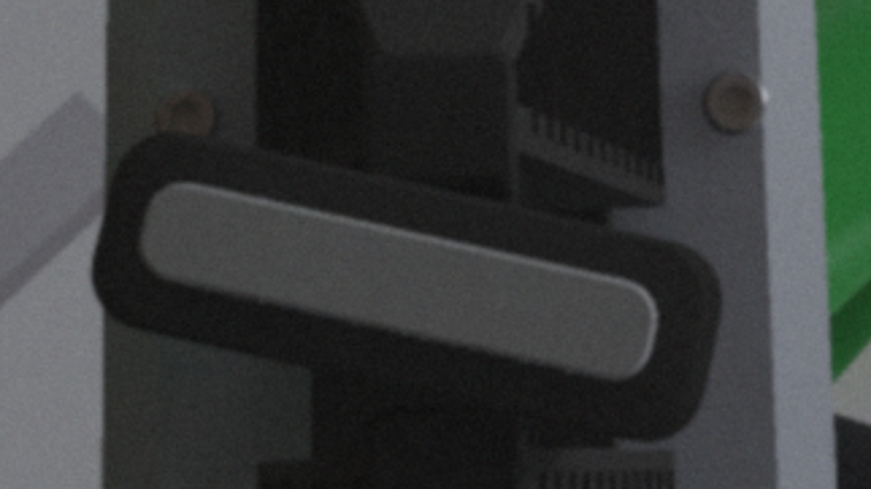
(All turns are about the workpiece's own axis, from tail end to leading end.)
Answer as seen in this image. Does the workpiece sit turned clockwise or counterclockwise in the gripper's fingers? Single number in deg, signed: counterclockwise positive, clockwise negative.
-14.1
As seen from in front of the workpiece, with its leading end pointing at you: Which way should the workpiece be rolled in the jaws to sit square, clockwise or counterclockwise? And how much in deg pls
Counterclockwise, 14.1°
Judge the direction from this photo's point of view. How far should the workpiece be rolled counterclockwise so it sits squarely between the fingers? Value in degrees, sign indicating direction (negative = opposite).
14.1
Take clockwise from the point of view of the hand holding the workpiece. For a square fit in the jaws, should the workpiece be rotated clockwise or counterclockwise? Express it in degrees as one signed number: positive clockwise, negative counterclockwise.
14.1
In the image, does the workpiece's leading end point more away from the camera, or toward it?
Toward
